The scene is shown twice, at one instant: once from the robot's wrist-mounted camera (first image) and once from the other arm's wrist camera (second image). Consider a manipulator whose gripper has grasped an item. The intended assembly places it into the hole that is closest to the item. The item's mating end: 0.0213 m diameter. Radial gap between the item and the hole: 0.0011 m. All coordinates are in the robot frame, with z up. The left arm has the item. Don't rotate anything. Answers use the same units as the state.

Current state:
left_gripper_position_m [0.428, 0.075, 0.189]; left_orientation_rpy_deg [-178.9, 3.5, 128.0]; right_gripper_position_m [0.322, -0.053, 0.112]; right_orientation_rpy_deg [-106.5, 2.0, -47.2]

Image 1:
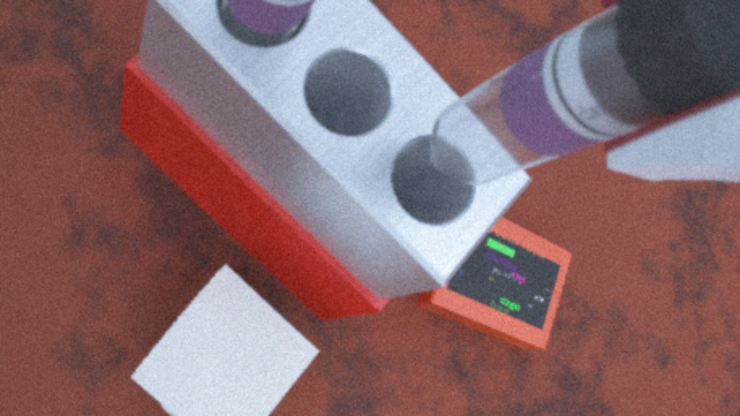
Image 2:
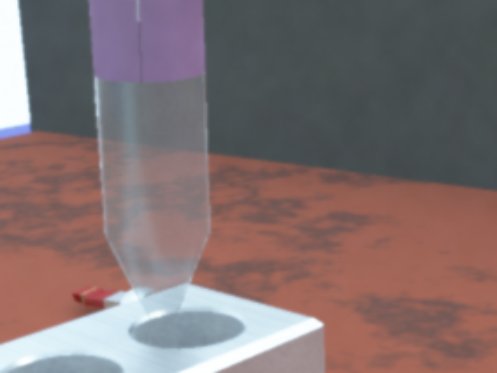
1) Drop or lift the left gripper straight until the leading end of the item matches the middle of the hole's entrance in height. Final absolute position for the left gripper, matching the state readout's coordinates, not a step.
[0.428, 0.075, 0.188]
